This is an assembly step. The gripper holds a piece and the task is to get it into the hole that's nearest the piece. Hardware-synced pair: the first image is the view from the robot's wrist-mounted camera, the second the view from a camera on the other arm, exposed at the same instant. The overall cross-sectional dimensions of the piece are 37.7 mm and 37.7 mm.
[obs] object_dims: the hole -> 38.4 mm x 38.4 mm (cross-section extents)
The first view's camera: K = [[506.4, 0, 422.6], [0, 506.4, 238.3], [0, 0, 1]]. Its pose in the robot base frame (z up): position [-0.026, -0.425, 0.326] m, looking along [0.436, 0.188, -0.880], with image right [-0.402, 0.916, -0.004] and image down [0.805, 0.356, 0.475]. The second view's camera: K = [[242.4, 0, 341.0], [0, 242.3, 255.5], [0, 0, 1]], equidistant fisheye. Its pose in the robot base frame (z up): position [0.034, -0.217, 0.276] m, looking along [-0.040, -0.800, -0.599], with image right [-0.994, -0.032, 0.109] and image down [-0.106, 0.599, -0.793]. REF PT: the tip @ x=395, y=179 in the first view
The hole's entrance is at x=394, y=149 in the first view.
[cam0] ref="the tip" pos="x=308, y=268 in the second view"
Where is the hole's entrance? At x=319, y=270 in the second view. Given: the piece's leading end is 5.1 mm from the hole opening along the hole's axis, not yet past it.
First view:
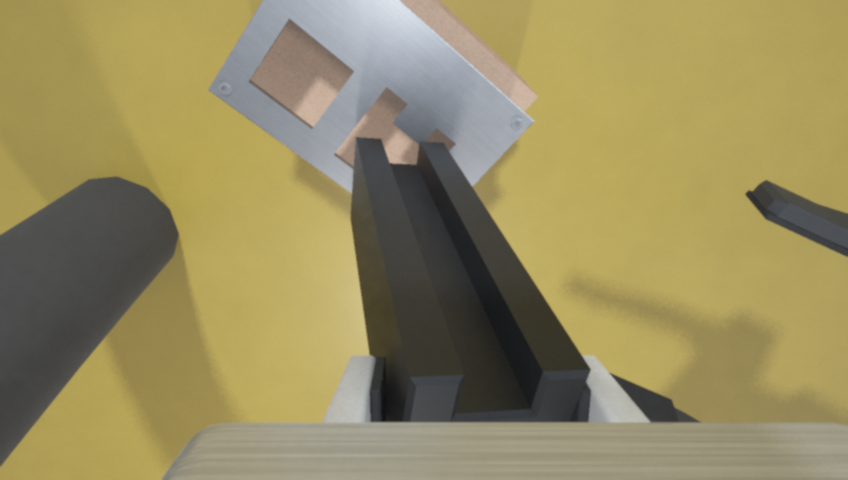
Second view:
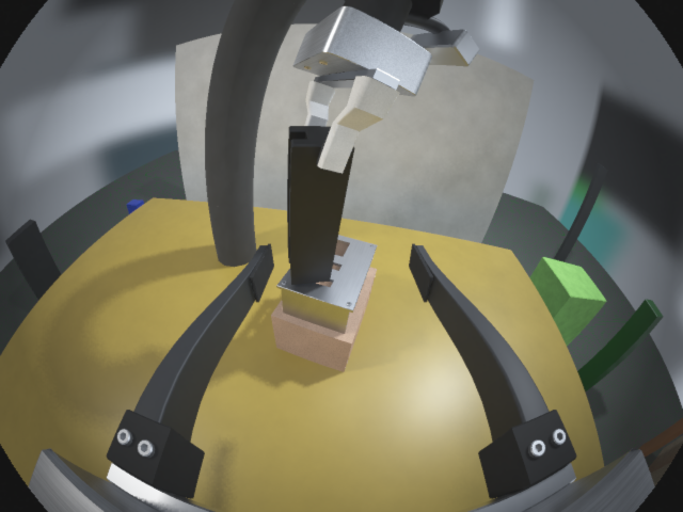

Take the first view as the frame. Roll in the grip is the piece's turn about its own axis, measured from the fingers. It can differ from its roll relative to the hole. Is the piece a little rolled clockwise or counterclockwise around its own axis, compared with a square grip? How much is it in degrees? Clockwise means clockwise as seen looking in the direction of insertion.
7.6° clockwise
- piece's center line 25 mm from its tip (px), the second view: x=309, y=252
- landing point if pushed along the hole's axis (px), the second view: x=308, y=272

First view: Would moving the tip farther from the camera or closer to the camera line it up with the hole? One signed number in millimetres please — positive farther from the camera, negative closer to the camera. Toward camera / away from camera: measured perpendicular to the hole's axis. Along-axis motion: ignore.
-12.1

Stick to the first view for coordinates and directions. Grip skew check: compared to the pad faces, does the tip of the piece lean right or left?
left
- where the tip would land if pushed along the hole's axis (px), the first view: x=396, y=175
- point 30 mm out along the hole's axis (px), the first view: x=390, y=174

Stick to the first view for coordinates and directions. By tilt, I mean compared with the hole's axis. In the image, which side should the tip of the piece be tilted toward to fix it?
Right

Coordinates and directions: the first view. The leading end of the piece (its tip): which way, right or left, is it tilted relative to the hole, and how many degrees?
Left, 11.2°
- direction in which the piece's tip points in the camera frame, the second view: [-0.14, 0.66, 0.74]
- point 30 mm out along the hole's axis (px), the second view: x=320, y=246

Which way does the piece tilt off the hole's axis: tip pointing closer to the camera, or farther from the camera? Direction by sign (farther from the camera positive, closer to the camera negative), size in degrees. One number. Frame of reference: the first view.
-0.3
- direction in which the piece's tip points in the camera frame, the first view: [-0.19, -0.50, 0.85]

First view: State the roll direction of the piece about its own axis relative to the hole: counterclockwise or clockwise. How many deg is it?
32.1° counterclockwise

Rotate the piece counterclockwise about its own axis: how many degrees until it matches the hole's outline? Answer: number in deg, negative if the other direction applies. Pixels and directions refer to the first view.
-32.1

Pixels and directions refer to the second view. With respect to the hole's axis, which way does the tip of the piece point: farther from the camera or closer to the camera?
farther

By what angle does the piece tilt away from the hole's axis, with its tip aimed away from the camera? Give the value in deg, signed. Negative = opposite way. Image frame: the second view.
11.1
